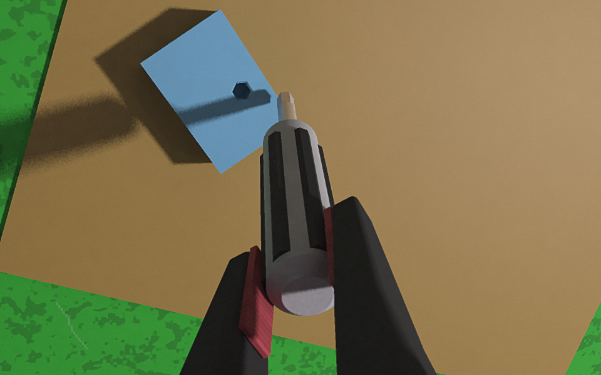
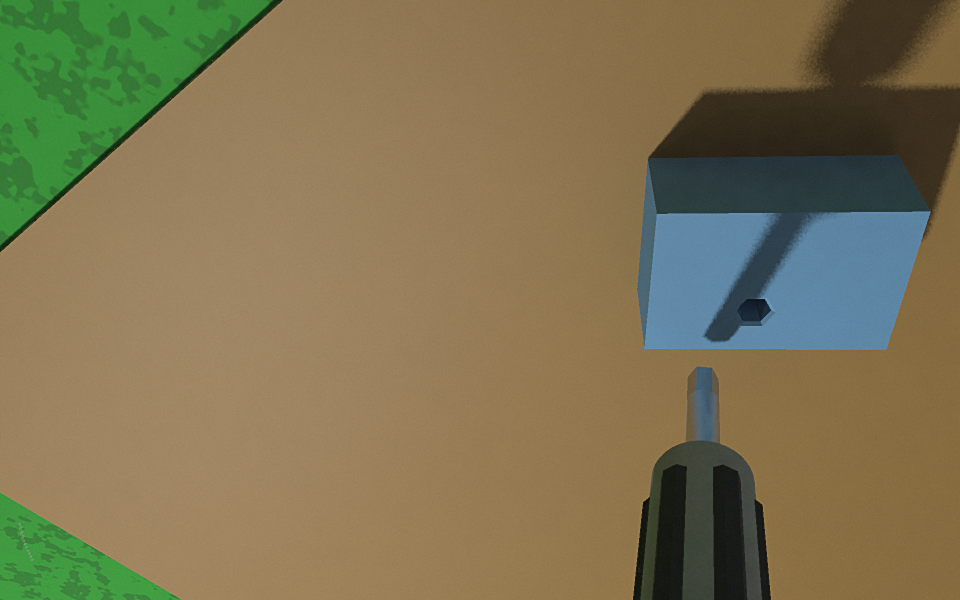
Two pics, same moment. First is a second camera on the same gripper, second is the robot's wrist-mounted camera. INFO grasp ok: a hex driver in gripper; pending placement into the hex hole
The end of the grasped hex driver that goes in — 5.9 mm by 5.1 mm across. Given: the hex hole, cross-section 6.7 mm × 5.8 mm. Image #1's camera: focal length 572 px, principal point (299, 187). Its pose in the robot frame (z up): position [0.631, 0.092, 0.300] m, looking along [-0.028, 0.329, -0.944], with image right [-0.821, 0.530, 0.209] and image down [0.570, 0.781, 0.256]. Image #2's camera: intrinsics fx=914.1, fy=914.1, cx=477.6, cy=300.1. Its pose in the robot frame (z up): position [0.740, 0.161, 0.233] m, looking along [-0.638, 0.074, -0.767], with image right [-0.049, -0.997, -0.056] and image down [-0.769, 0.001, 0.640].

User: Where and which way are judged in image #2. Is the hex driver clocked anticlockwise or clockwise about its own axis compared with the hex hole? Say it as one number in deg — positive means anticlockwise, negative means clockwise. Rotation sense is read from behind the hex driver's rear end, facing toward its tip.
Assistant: 0
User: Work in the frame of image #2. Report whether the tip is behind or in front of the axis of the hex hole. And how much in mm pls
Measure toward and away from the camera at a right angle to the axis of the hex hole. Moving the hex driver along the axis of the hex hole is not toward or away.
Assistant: Behind, 8 mm
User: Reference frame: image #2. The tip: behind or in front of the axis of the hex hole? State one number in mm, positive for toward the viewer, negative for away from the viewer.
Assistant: -8
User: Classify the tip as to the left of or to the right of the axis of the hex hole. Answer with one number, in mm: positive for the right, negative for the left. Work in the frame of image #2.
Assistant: -12
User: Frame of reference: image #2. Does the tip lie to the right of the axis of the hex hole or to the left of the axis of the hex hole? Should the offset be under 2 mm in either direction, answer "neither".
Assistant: Left
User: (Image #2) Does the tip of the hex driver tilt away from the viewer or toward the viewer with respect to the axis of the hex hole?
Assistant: Away
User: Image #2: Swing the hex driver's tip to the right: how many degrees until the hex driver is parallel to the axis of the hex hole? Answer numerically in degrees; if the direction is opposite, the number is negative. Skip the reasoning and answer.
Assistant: -4
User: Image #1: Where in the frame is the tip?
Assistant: (285, 98)
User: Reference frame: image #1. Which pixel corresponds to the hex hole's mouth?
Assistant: (241, 91)
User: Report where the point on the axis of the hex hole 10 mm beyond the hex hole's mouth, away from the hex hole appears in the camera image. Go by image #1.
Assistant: (245, 94)
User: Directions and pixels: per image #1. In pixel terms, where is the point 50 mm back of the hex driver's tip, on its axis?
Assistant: (293, 167)
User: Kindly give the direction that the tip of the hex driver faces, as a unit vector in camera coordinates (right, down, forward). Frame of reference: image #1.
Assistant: [-0.06, -0.52, 0.85]
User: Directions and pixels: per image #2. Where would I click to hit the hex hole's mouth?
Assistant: (754, 312)
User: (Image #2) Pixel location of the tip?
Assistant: (703, 377)
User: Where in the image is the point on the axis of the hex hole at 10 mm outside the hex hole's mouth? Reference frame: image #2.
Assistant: (763, 347)
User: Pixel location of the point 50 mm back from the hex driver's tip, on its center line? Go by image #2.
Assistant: (701, 539)
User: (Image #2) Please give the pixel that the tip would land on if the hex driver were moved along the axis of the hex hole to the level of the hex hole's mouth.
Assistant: (698, 353)
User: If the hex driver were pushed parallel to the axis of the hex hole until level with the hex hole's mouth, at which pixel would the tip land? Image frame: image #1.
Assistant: (281, 96)
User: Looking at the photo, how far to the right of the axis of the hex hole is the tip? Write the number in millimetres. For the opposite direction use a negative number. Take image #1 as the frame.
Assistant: 14
